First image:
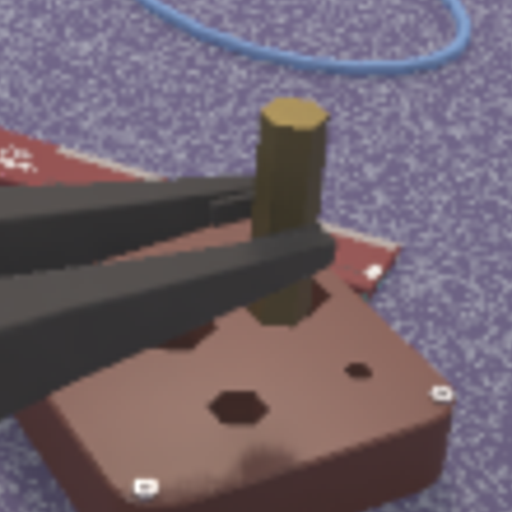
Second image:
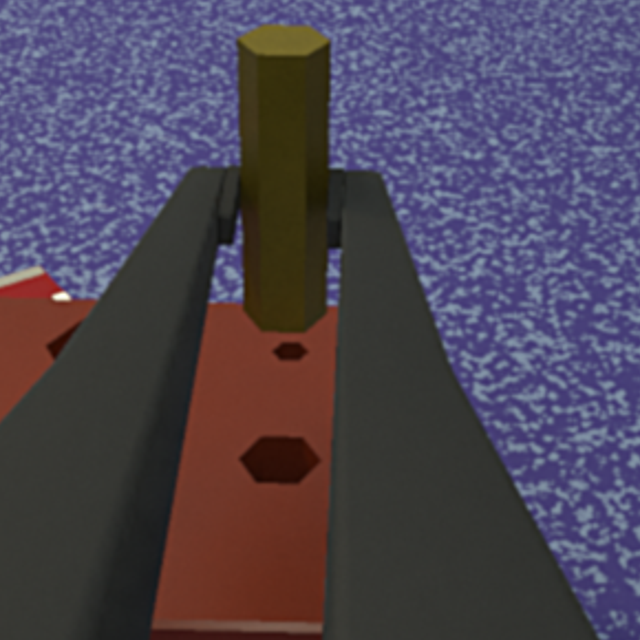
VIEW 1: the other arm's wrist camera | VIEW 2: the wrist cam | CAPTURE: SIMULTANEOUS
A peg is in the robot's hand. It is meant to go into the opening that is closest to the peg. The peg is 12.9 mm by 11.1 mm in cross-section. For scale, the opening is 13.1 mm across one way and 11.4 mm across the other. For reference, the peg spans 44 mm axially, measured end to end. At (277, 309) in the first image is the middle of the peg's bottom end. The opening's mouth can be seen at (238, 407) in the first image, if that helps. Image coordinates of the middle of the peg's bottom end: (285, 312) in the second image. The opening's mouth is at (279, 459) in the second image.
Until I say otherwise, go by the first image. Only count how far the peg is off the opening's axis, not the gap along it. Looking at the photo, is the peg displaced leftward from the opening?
No
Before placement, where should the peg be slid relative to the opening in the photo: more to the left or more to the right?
It should be slid more to the left.
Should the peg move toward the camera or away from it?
toward
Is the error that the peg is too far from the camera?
Yes
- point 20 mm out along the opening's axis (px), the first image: (244, 328)
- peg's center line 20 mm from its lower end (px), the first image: (285, 224)
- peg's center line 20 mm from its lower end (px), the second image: (284, 196)
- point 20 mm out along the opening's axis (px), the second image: (278, 354)
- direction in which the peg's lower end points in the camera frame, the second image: [-0.02, 0.88, 0.48]
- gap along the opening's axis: 23 mm
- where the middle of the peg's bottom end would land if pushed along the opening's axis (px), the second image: (286, 431)
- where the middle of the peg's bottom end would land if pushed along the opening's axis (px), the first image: (269, 400)
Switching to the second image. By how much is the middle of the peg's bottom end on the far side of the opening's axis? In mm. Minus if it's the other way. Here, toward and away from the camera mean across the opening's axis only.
7
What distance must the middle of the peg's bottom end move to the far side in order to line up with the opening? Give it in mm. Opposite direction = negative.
-7
